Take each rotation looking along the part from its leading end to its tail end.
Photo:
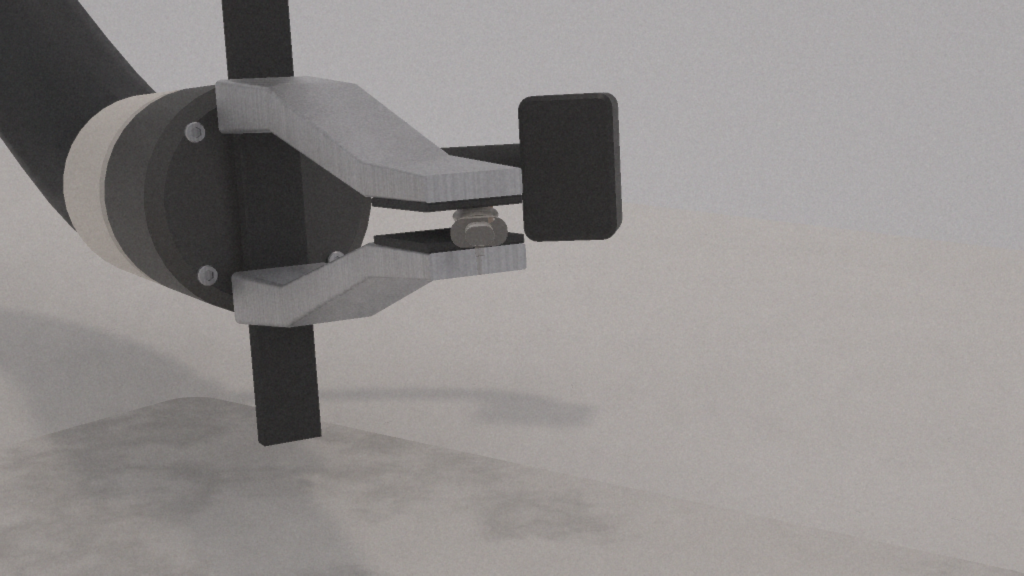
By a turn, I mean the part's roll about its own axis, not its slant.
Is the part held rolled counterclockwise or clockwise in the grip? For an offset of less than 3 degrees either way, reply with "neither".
neither
